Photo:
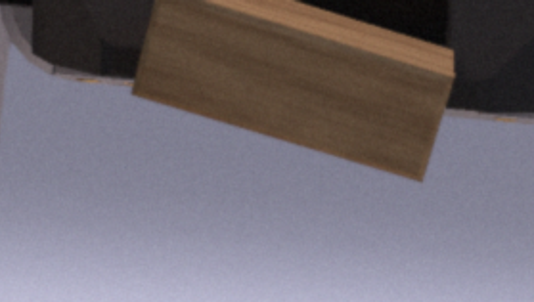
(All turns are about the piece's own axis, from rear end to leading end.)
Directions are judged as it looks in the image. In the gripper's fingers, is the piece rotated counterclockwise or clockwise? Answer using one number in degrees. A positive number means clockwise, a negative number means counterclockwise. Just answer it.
+12

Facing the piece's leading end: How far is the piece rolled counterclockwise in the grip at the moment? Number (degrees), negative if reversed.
-12
